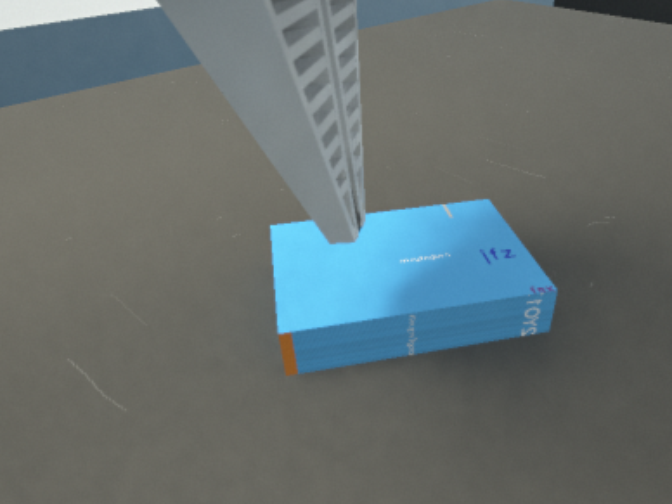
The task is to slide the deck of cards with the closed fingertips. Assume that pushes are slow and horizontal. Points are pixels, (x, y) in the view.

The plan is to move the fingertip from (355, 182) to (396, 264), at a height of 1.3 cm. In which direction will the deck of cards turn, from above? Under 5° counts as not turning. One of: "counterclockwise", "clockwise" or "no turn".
no turn
